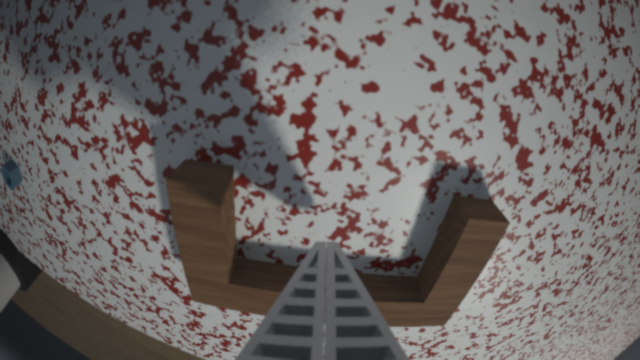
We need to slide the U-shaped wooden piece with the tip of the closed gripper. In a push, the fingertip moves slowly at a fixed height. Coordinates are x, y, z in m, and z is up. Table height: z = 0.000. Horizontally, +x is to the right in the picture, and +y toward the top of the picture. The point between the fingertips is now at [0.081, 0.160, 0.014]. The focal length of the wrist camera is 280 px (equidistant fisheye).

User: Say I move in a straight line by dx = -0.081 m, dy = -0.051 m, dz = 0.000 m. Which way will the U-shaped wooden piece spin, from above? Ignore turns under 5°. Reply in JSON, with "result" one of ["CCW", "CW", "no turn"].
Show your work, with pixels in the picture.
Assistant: The push goes from [326, 246] to [188, 300].
In the picture, it goes mostly left.
The center of mass is at [331, 277]. Projected to the push's height, it's at [331, 284].
The push's line passes above the center of mass.
Pushing left, above the center of mass, turns it counterclockwise.
Answer: {"result": "CCW"}
